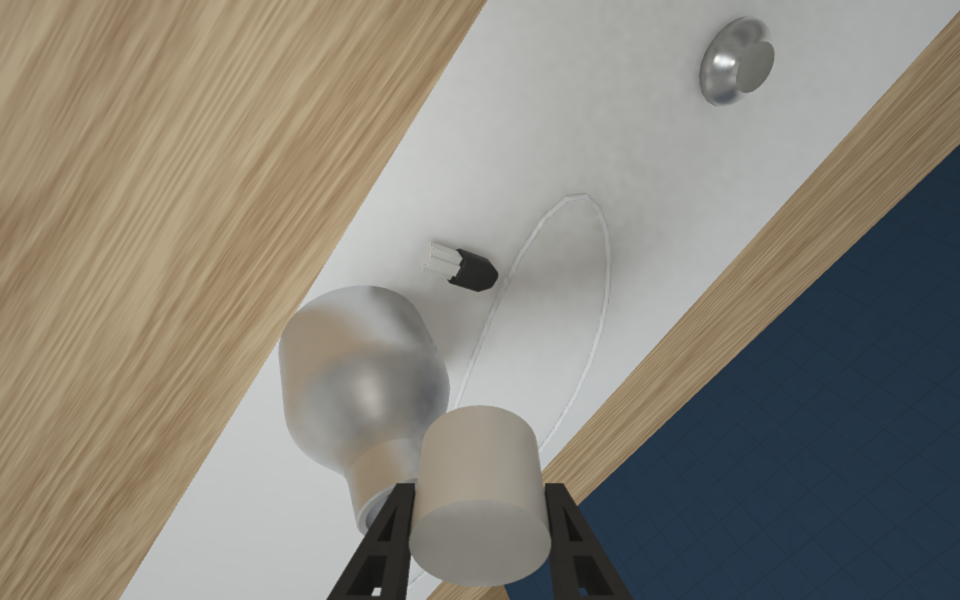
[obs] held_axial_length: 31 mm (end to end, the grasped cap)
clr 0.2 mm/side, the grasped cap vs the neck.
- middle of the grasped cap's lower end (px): (480, 448)
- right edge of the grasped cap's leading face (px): (536, 439)
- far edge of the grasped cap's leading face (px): (488, 486)
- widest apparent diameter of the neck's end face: 94 px
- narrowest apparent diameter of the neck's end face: 49 px
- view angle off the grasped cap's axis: 47°
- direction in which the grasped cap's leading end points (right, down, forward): [0.00, -0.49, 0.87]
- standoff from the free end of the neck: 0.0068 m
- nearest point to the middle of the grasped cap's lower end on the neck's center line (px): (409, 529)
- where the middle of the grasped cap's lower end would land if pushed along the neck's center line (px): (471, 431)
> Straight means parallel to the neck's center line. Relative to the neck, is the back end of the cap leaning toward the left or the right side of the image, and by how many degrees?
Toward the left side, 21 degrees
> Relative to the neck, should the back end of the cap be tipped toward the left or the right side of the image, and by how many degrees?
Toward the right side, 21 degrees
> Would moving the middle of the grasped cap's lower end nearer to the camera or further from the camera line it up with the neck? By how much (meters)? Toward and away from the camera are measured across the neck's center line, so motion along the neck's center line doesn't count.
0.0254 m further
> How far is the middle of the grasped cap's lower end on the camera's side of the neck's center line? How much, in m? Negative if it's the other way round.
+0.0254
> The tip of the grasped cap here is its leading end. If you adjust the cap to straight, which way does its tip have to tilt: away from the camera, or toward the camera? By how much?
Toward the camera, 11 degrees
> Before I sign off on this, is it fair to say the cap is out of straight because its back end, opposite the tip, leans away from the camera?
No
